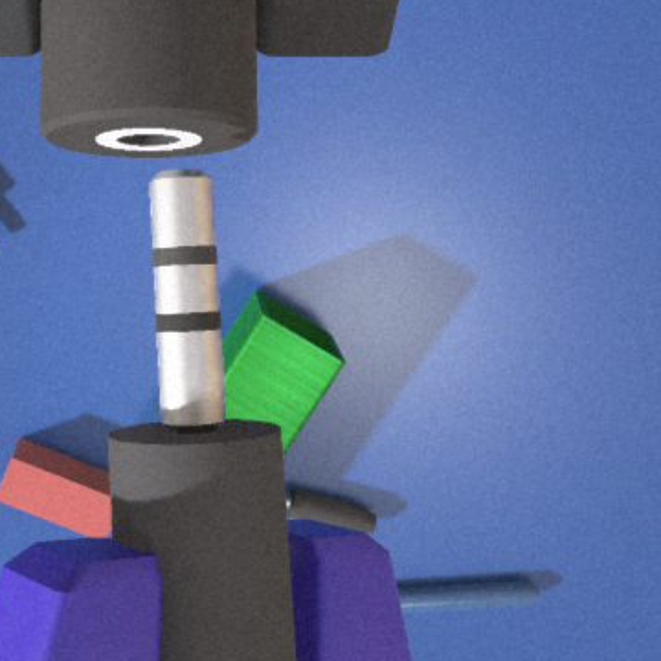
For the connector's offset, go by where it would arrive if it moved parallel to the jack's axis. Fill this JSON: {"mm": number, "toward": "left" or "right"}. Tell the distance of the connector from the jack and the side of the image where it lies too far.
{"mm": 1.8, "toward": "right"}

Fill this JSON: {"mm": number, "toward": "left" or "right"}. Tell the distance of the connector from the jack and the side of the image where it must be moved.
{"mm": 1.8, "toward": "left"}

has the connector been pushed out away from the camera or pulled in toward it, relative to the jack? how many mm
pulled in toward the camera, 2.3 mm

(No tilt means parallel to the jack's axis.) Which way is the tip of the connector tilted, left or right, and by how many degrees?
Left, 3 degrees

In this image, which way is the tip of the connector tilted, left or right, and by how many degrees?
Left, 3 degrees

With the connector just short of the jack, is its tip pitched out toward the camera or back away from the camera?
Out toward the camera

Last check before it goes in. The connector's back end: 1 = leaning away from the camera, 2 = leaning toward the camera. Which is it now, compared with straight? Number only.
1
